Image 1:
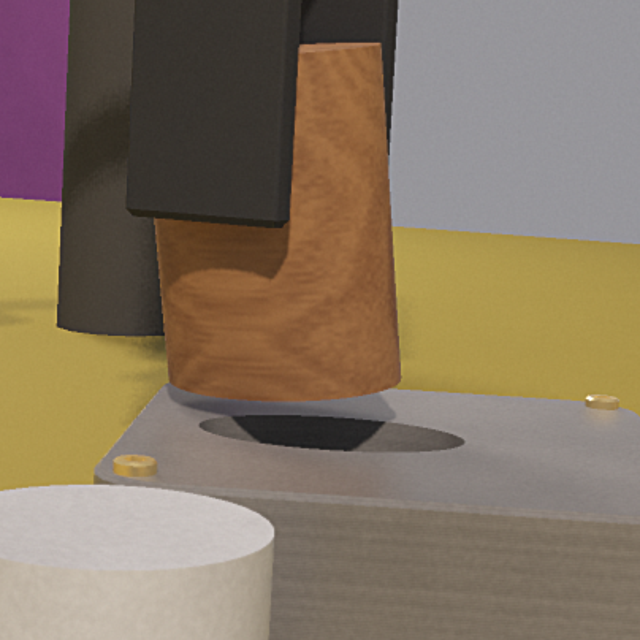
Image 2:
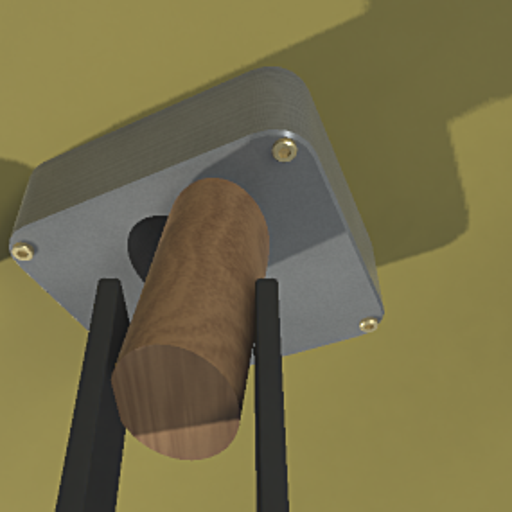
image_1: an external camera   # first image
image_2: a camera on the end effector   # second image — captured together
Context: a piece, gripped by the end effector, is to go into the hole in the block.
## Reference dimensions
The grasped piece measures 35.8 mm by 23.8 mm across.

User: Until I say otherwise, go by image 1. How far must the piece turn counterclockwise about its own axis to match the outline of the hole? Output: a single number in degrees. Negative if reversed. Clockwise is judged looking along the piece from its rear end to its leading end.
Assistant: 25

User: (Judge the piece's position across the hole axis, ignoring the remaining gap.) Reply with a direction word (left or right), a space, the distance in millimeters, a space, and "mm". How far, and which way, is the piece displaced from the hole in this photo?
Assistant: left 7.2 mm

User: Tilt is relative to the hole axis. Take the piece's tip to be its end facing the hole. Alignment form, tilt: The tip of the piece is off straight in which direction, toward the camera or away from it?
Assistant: The tip is off straight by 6° away from the camera.

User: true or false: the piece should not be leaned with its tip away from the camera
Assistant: true

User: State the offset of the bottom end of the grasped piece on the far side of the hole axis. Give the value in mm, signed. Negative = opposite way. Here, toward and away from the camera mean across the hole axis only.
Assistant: 13.9

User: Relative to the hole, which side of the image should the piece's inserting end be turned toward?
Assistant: Left

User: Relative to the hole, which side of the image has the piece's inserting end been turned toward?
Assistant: Right

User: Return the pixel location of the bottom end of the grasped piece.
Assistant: [282, 377]

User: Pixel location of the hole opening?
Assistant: [331, 432]

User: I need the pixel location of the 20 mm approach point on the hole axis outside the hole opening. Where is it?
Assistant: [339, 285]

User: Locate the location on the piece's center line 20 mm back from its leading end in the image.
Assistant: [272, 240]

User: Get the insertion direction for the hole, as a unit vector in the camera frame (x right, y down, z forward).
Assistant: [-0.05, 0.99, 0.09]

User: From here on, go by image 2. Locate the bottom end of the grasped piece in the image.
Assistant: [218, 244]

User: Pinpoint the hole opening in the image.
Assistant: [183, 267]

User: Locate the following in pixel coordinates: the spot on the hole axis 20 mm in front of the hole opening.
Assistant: [179, 329]

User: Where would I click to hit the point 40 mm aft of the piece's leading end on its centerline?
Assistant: [182, 380]

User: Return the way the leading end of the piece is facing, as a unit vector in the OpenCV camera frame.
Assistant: [0.14, -0.74, 0.65]

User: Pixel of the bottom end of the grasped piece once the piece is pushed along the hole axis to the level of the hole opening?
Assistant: [218, 229]

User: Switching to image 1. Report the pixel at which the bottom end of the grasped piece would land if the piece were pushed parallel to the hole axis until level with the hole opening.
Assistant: [280, 411]
